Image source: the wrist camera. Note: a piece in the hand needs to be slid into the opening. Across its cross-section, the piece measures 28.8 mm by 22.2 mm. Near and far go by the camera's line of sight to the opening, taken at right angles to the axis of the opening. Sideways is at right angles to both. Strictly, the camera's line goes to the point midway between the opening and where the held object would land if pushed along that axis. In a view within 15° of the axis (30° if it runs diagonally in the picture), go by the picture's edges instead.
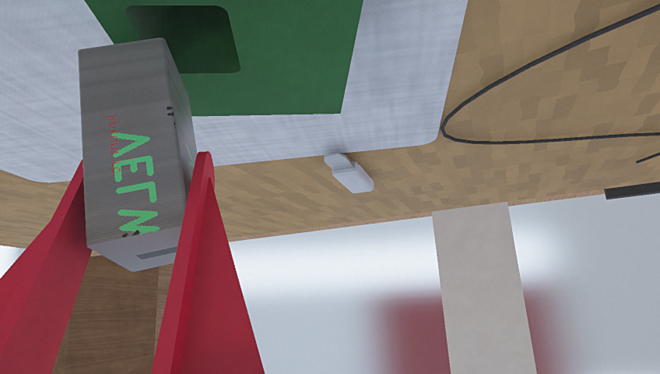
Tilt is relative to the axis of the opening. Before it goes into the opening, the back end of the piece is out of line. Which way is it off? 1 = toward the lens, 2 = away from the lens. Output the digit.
1

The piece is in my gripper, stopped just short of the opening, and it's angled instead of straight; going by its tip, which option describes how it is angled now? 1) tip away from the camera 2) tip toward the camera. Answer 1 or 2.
1

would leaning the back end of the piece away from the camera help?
yes

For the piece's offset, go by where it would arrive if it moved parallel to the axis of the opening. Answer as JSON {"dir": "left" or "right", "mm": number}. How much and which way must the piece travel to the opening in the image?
{"dir": "right", "mm": 13}

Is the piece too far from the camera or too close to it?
Too far from the camera, by 7 mm.

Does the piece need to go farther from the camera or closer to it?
Closer to the camera, by 7 mm.

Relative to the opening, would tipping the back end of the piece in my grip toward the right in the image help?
No
